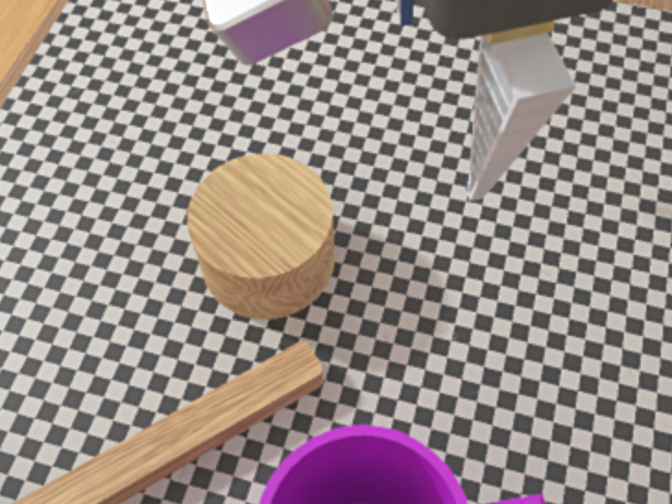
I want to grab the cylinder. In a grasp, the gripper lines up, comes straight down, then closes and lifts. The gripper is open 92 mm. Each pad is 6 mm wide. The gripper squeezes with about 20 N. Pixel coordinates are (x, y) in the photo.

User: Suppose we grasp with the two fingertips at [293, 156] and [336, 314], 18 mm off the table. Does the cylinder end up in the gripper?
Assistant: No
